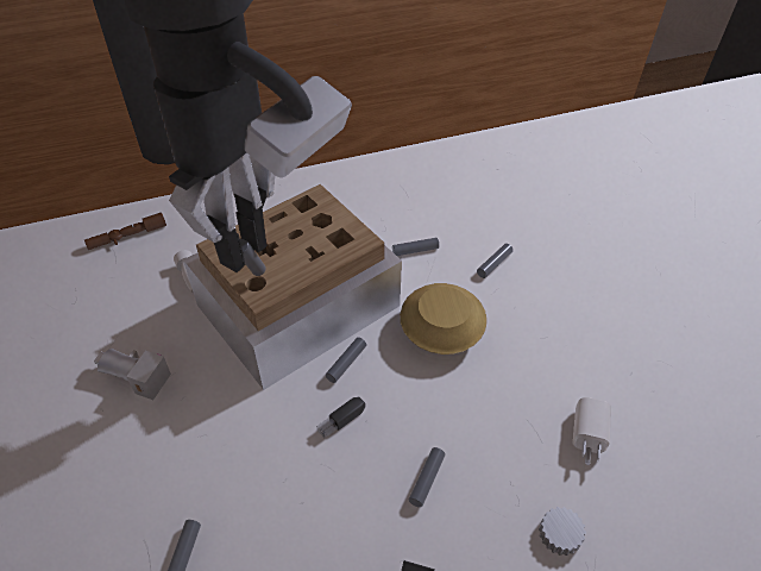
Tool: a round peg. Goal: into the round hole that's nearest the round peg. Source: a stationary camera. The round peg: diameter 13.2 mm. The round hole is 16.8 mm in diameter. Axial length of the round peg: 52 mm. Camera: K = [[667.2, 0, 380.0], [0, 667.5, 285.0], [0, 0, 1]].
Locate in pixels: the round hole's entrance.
(255, 283)
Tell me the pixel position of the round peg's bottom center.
(258, 269)
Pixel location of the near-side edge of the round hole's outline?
(256, 290)
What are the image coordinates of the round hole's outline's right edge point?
(264, 281)
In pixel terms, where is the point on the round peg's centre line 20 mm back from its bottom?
(252, 260)
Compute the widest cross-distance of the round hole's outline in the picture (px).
19
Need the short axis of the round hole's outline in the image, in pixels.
14
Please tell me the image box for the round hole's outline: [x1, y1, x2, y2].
[246, 276, 264, 290]
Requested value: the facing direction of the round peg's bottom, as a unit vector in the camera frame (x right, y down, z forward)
[0.11, 0.35, 0.93]
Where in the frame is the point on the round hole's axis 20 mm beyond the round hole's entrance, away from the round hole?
(252, 268)
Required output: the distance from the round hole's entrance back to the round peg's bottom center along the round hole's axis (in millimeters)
13
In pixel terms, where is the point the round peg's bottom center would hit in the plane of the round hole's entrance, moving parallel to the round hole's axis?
(260, 279)
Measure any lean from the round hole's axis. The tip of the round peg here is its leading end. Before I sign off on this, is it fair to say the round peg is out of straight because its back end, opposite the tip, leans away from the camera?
No
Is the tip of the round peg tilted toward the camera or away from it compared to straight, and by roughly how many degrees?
Away from the camera, 18°
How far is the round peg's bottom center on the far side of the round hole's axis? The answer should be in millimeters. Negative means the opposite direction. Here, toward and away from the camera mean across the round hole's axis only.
4
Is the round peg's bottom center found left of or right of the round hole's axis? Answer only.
right
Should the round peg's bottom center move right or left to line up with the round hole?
left
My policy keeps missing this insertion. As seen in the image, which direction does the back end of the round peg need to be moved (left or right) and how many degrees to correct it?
Right, 12 degrees
